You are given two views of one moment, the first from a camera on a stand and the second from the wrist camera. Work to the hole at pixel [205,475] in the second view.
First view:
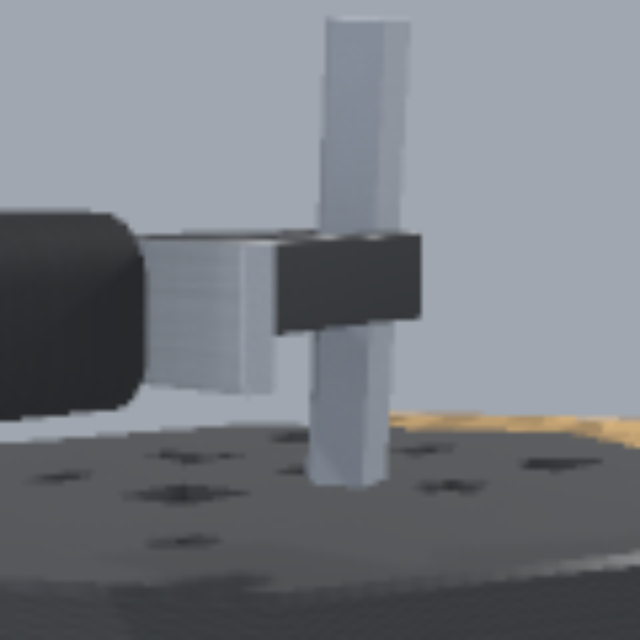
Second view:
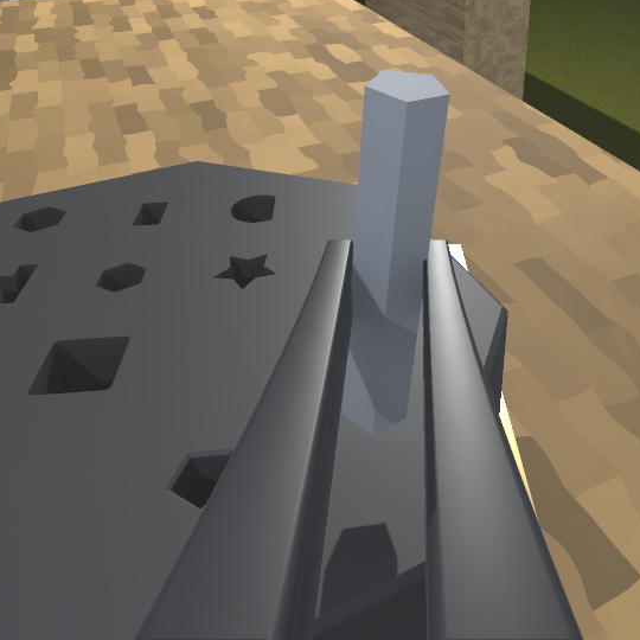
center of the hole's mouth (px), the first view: [181, 541]
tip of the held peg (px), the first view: [344, 478]
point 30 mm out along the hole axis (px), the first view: [177, 379]
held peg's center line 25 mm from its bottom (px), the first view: [350, 335]
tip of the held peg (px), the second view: [374, 408]
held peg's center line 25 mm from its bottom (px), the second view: [383, 322]
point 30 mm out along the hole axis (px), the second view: [183, 377]
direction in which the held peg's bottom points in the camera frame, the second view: [-0.10, 0.86, 0.49]
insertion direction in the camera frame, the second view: [0.00, 0.88, 0.48]
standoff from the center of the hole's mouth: 15 mm
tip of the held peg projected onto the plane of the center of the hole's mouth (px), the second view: [376, 454]
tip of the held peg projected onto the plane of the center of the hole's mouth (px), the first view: [344, 562]
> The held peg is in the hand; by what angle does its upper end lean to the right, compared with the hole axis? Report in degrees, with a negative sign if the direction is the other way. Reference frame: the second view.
5
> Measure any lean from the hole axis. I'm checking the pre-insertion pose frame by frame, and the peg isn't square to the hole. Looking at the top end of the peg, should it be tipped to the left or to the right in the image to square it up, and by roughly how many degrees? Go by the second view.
To the left, about 5°
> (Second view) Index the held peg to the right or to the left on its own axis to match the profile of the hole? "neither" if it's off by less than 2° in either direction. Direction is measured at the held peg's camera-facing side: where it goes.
right
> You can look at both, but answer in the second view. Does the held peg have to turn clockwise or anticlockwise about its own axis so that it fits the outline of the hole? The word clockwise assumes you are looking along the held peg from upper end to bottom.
anticlockwise
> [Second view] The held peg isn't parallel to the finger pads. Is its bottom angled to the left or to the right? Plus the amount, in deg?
6° left
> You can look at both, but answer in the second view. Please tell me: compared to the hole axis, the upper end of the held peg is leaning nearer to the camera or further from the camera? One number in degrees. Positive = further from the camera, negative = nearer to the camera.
-2
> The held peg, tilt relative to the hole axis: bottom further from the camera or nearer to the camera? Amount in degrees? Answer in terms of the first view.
5° further
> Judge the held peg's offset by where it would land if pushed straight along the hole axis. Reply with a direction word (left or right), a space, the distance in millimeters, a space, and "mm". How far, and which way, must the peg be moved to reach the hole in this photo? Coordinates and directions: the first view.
left 29 mm
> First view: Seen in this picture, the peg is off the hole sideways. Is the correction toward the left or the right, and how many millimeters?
Toward the left, 29 mm
